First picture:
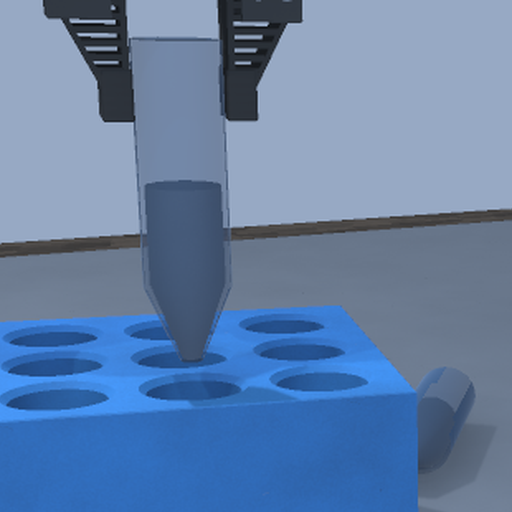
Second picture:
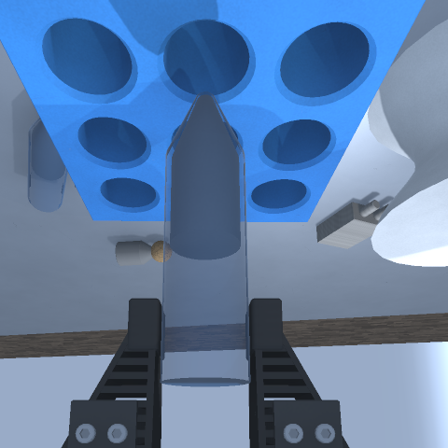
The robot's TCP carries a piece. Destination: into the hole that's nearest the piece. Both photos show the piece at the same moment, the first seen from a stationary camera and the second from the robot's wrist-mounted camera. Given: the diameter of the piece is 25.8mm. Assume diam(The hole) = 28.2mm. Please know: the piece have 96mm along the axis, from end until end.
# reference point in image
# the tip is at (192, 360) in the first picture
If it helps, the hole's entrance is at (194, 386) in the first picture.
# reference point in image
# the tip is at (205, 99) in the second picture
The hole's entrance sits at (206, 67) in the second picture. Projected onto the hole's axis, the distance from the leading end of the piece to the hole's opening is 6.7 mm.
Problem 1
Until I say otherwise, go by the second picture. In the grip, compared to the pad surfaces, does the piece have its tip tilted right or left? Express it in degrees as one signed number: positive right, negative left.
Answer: 0
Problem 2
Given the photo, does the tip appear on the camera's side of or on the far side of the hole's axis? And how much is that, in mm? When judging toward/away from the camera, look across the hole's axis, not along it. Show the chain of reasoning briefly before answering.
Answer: The second picture: tip at (205, 99), hole at (206, 67)
The first picture: tip at (192, 360), hole at (194, 386)
Let g be the gap along the axis, d the offset away from the second picture's camera, and s the offset to the right in the second picture
s ≈ -0.4 mm
In the second picture it looks 9.0 mm out along the axis: 0.69 g + 0.72 d = 9.0
In the first picture it looks 8.0 mm out along the axis: 0.96 g + 0.26 d - 0.03 s = 8.0
Solving: g = 6.7 mm, d = 6.1 mm
=> far side, 6.1 mm
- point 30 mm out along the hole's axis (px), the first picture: (189, 289)
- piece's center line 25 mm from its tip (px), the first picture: (187, 279)
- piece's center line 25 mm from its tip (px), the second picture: (205, 164)
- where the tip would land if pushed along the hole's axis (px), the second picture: (205, 82)
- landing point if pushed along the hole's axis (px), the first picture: (193, 381)
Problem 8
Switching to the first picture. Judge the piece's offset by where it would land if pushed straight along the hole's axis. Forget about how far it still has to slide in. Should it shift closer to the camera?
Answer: Yes
